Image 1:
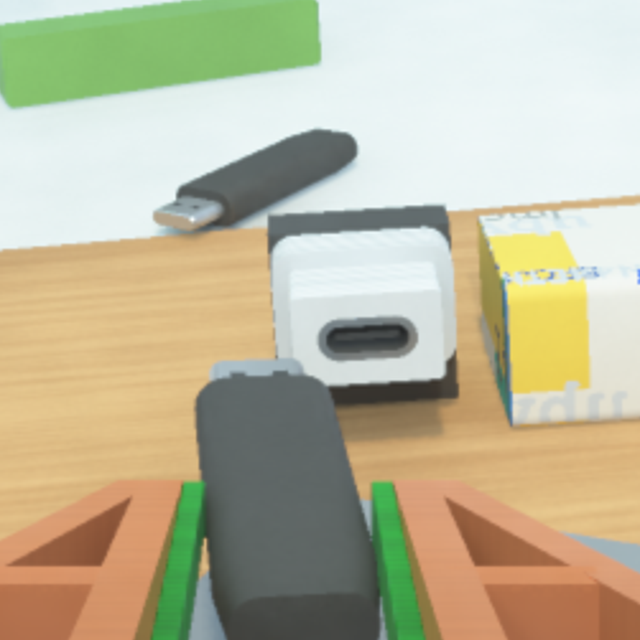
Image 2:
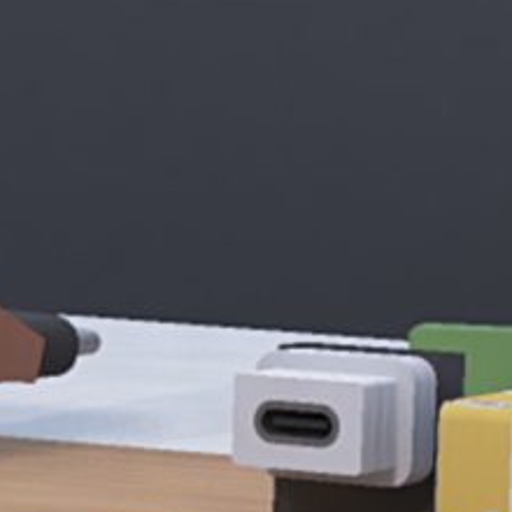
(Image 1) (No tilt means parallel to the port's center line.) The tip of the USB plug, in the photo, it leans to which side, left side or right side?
left

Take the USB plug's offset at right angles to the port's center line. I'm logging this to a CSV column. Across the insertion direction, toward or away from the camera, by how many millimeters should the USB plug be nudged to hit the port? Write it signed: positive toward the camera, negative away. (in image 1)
-9.5

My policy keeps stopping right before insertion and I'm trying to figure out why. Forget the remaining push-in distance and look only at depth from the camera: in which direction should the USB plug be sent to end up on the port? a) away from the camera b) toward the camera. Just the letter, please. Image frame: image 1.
a

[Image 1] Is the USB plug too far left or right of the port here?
left

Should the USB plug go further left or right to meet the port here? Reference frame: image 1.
right

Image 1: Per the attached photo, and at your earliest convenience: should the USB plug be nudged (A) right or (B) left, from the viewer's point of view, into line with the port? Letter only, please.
A

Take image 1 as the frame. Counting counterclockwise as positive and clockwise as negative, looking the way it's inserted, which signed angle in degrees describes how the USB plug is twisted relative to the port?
-4°
